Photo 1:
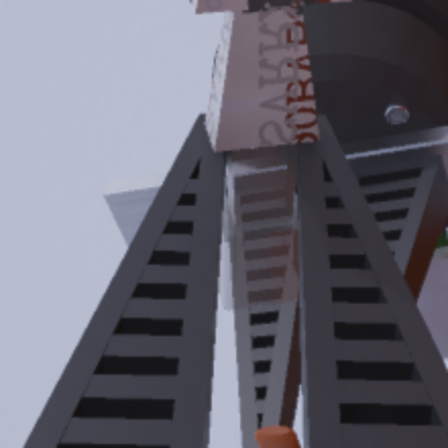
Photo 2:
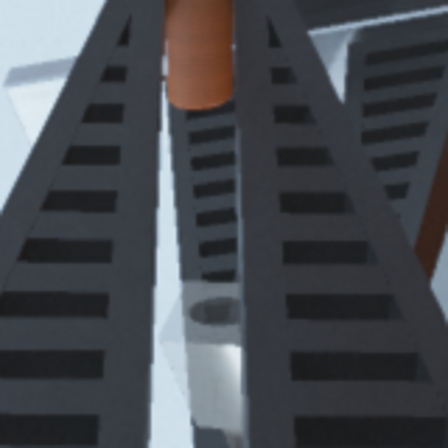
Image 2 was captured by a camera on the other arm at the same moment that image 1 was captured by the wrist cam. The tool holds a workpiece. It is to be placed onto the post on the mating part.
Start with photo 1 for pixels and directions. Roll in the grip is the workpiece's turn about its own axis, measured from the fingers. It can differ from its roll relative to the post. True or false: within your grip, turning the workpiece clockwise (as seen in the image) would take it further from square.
False
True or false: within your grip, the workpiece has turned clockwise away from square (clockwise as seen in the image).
False
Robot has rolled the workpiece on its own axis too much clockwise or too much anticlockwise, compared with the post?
anticlockwise
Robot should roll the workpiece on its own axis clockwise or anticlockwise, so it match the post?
clockwise
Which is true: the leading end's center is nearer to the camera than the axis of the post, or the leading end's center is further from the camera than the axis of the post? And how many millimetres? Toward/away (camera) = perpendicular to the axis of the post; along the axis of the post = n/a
7.5 mm further
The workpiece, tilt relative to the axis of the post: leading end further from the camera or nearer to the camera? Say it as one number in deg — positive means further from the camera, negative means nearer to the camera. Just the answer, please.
+9
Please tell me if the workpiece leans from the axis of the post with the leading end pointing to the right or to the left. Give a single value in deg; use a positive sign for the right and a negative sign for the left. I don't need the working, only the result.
-15
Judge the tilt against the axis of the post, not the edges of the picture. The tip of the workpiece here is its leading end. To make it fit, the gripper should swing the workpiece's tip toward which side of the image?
Right
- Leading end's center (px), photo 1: x=258, y=286
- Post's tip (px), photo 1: x=274, y=430
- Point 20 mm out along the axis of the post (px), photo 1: x=240, y=336
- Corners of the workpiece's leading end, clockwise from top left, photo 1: x=213, y=272, x=291, y=262, x=306, y=300, x=224, y=312
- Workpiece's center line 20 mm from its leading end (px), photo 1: x=260, y=184
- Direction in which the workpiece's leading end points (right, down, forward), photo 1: [-0.01, 0.82, 0.57]
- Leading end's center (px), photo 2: x=220, y=311
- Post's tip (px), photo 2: x=200, y=103
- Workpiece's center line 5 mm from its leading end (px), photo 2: x=233, y=342
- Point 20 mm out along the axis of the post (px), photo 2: x=201, y=245
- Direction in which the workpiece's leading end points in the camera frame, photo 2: [-0.30, -0.81, -0.50]
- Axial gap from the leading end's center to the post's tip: 22.4 mm
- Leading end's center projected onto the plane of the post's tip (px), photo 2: x=220, y=150
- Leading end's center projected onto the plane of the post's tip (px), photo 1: x=294, y=390
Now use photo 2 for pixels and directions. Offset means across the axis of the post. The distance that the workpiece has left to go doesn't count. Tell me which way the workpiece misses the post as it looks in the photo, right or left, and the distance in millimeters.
Right, 2.1 millimeters
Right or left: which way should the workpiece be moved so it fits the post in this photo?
left
